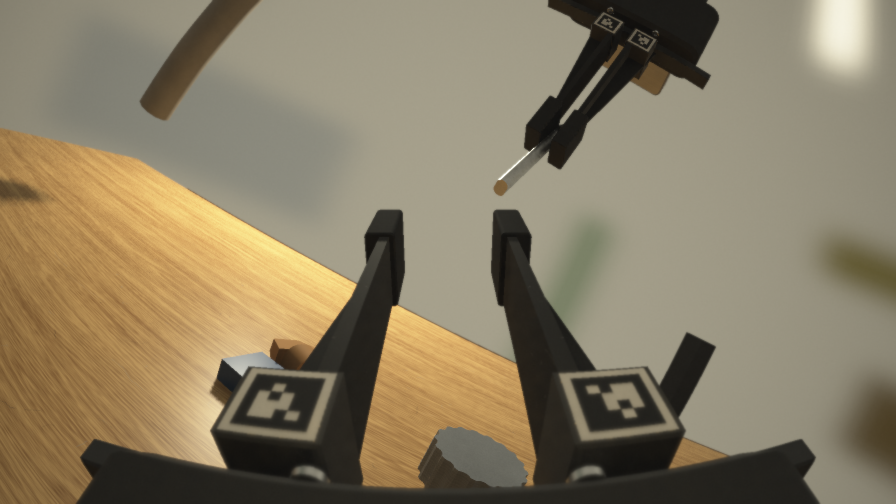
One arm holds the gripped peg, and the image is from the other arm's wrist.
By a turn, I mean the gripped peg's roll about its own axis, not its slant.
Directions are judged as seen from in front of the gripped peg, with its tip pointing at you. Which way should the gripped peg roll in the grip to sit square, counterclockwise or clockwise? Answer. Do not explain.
counterclockwise
